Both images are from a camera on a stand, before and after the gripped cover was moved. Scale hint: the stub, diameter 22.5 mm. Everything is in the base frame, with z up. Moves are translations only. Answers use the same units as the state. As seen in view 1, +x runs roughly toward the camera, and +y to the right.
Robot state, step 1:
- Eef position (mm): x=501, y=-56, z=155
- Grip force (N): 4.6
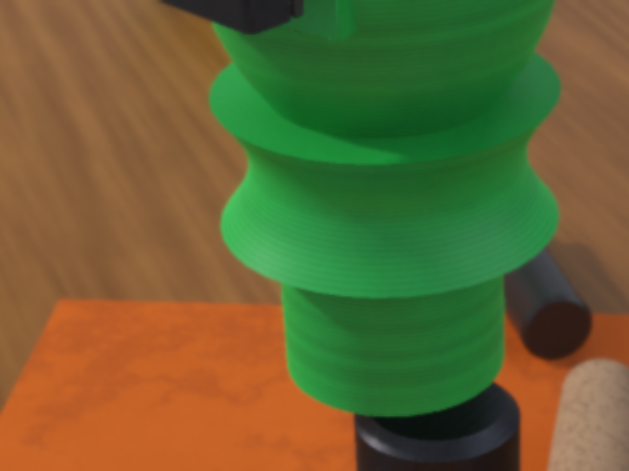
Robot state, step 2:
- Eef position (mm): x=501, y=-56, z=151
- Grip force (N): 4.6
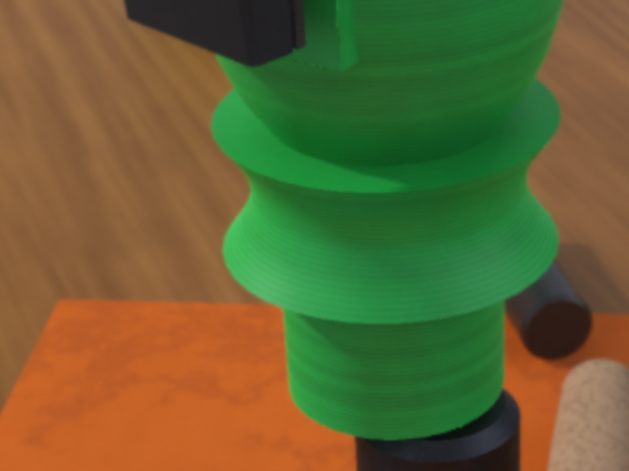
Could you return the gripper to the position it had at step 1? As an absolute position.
x=501, y=-56, z=155
